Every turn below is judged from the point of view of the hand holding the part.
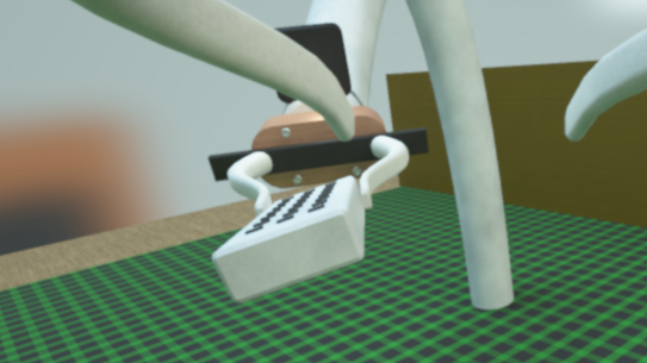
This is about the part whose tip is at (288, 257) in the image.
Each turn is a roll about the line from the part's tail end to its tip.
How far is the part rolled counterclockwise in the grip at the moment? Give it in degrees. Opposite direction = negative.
-11

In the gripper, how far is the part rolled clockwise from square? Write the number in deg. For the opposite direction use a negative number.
11
